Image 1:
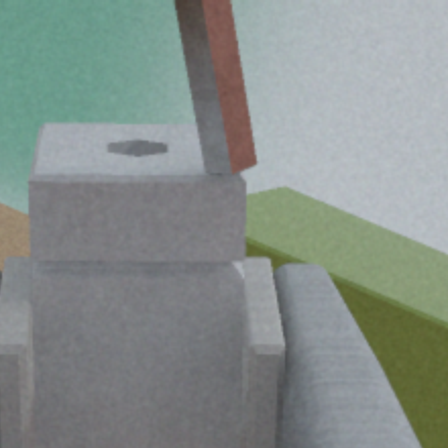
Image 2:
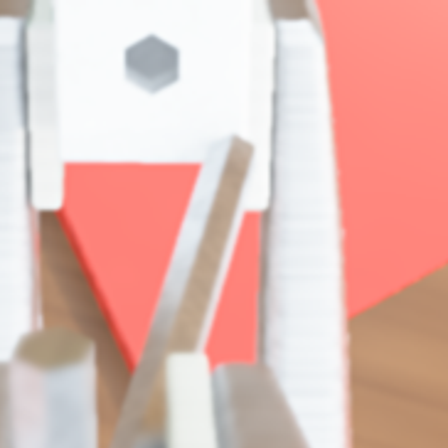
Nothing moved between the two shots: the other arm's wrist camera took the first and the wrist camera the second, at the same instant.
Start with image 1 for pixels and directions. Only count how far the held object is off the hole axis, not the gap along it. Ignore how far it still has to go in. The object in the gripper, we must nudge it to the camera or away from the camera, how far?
Away from the camera, 6 mm.
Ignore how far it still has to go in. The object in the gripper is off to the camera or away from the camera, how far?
To the camera, 6 mm.
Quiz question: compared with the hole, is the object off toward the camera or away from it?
Toward it
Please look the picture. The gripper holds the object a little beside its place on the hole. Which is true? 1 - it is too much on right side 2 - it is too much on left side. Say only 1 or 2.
1
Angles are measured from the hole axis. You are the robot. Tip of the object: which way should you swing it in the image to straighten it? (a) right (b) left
b
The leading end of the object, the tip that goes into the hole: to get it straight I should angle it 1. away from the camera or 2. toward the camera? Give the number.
2
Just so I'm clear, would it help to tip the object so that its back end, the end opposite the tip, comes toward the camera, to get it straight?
No
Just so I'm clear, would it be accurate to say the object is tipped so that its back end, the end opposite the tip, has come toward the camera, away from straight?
Yes
